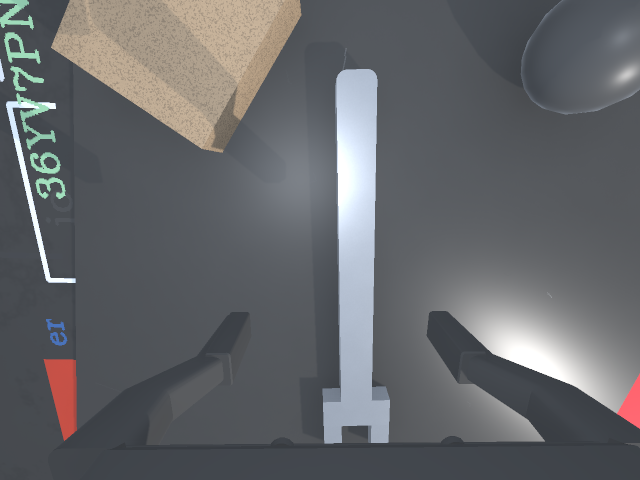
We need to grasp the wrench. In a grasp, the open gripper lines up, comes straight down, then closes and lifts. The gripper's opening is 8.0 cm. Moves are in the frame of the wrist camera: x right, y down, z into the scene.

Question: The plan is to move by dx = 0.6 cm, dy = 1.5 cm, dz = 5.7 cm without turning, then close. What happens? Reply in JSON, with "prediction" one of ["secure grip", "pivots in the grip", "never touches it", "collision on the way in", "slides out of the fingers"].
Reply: {"prediction": "secure grip"}

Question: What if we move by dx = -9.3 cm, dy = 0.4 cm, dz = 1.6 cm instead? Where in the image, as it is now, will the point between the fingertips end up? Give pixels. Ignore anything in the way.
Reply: [155, 322]

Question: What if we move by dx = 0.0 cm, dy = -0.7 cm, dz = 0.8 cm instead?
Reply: [338, 304]

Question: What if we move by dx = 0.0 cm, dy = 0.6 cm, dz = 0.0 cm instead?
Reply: [339, 337]
